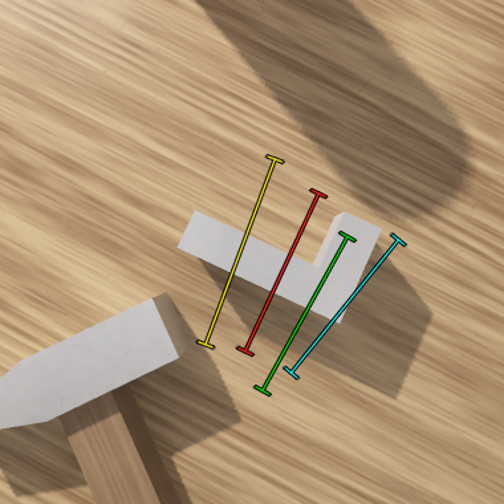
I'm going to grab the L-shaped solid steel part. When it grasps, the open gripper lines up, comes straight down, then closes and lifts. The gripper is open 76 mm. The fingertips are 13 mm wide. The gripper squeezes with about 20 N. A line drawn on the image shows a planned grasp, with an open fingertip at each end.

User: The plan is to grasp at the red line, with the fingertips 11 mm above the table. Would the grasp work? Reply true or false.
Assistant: true
